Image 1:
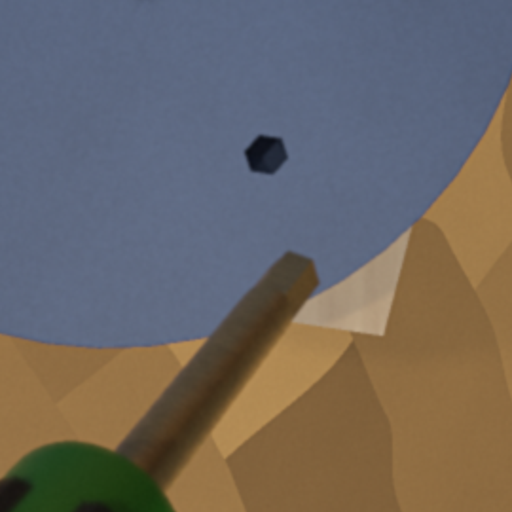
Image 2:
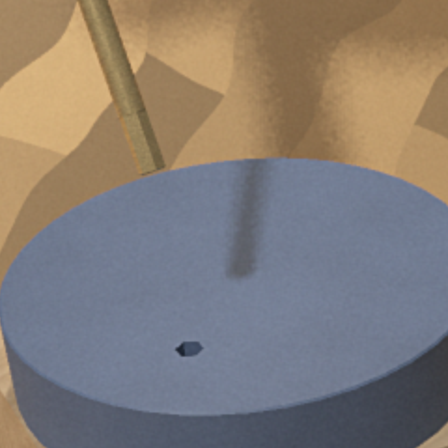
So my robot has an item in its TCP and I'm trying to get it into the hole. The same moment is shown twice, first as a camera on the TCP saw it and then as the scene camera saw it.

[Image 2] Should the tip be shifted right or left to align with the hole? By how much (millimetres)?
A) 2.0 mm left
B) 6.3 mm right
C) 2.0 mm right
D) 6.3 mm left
C

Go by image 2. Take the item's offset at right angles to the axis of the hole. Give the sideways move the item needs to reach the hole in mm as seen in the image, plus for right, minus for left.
+2.0 mm

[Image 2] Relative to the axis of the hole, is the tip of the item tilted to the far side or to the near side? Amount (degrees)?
near side, 27 deg

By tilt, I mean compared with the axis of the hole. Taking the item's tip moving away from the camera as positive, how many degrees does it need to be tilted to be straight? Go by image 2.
27°

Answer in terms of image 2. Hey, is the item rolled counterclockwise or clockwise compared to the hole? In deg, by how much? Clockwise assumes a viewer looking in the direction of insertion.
clockwise, 1 deg

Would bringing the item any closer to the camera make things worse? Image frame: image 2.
No

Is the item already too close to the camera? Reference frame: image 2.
No

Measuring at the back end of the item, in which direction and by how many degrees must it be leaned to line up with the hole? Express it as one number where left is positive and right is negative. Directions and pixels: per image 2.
-12°

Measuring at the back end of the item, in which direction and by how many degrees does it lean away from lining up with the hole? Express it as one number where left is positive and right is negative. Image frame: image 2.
+12°
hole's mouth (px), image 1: [266, 154]
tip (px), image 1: [296, 273]
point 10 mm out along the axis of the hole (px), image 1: [288, 188]
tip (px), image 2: [153, 171]
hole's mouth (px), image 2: [189, 348]
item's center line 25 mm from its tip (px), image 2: [101, 24]
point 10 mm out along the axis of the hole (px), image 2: [182, 299]
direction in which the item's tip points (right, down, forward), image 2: [0.34, 0.94, 0.07]
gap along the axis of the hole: 32.0 mm
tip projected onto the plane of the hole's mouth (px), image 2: [176, 336]
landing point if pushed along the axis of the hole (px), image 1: [222, 151]

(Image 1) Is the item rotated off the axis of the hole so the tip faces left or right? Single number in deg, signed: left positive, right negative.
-29

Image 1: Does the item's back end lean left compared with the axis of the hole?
yes
